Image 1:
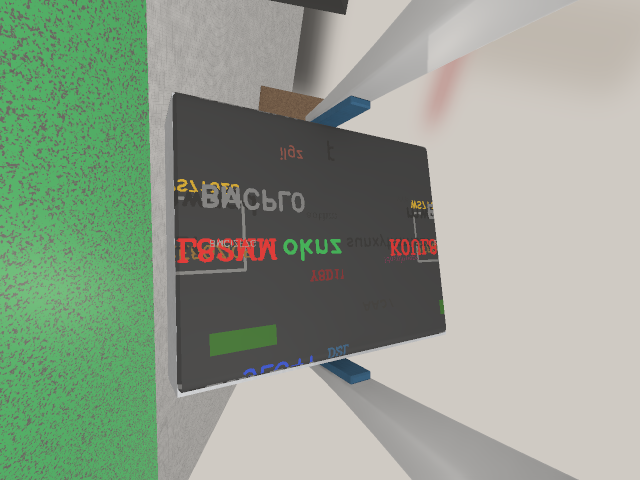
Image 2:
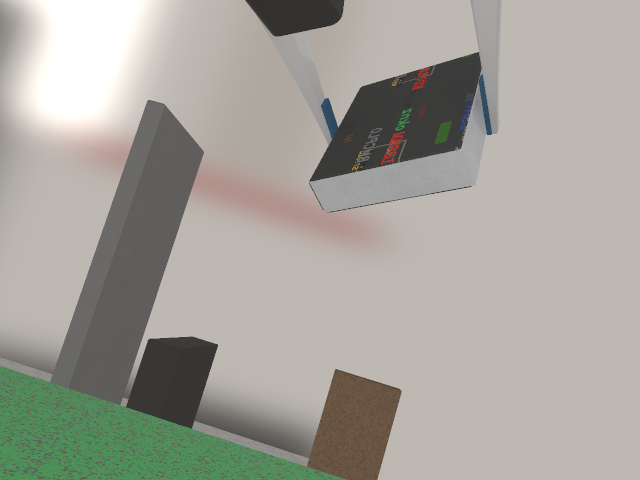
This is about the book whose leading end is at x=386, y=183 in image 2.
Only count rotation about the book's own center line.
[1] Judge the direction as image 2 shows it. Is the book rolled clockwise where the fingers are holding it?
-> No

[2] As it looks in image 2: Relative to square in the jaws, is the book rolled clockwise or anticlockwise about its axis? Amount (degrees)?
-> Anticlockwise, 7°

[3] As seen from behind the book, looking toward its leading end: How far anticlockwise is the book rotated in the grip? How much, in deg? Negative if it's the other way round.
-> -7

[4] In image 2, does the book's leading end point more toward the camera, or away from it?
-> Toward
